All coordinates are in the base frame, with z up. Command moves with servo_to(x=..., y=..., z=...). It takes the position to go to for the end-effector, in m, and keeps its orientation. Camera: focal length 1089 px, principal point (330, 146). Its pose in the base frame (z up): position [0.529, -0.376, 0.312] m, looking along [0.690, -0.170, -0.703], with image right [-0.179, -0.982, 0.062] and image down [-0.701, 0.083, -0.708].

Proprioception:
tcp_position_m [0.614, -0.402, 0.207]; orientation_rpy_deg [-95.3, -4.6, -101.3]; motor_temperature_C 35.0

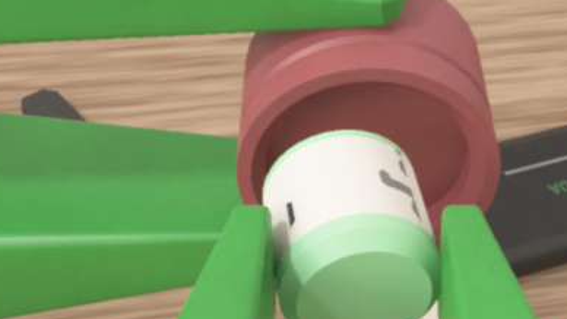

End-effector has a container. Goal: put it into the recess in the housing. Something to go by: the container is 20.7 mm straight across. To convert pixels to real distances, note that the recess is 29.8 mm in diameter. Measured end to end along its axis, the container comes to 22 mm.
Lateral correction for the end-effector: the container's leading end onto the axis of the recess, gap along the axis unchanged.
servo_to(x=0.613, y=-0.407, z=0.203)

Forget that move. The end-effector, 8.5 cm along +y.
servo_to(x=0.614, y=-0.317, z=0.207)
